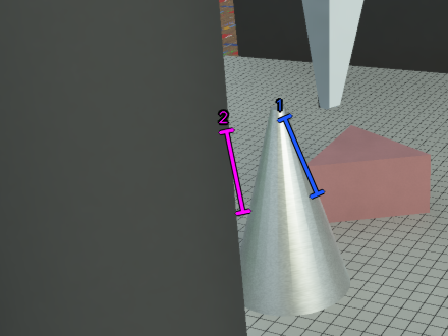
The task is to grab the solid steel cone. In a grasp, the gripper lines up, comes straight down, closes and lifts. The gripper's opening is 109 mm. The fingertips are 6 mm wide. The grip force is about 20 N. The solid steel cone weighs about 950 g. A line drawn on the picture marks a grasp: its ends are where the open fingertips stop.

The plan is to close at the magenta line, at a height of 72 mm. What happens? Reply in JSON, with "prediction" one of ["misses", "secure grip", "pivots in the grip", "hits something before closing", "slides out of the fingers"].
{"prediction": "misses"}
